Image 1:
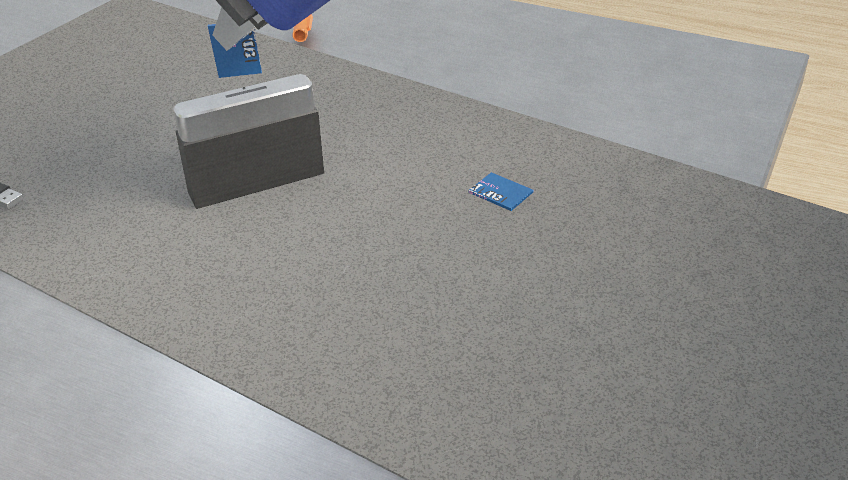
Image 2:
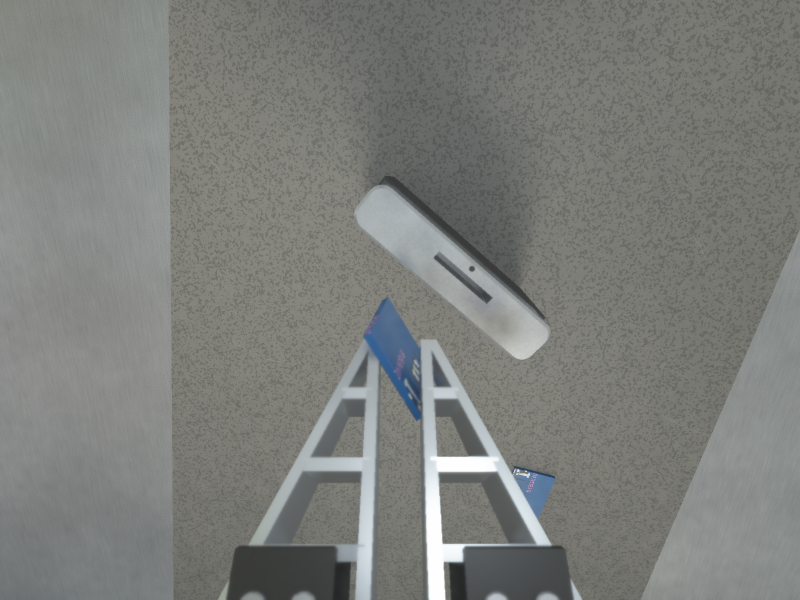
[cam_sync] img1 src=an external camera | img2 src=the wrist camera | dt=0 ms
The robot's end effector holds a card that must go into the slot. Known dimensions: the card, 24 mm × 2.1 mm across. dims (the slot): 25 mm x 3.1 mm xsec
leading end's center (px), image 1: (240, 75)
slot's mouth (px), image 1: (246, 91)
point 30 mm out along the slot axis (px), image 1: (239, 45)
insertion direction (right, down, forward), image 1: [0.02, 0.78, 0.62]
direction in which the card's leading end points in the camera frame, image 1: [0.06, 0.77, 0.64]
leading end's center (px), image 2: (405, 331)
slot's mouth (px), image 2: (463, 278)
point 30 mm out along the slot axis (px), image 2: (472, 303)
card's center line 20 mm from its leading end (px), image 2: (399, 357)
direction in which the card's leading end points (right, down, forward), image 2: [0.10, -0.25, 0.96]
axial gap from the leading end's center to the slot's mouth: 23 mm
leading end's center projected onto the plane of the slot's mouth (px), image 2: (408, 308)
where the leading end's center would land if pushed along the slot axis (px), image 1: (245, 111)

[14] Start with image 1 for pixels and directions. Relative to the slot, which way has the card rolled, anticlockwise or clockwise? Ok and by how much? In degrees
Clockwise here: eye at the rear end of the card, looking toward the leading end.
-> 19 deg clockwise

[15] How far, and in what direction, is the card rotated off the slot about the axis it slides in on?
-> 19 degrees clockwise

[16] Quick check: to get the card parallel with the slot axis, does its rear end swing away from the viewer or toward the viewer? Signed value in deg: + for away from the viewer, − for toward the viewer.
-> 1

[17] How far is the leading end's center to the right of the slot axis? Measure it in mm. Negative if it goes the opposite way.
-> -2

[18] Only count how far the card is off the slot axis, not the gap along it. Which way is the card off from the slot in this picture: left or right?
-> left

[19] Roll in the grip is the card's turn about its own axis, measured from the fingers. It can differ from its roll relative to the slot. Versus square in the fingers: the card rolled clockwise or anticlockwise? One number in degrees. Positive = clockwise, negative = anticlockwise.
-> -31

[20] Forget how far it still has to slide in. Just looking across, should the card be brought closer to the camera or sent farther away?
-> farther away

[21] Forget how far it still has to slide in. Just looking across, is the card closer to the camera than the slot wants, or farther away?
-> closer

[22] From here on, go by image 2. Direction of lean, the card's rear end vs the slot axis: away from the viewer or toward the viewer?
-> toward

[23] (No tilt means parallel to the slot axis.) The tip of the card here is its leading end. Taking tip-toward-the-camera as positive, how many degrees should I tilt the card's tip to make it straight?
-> 2 degrees
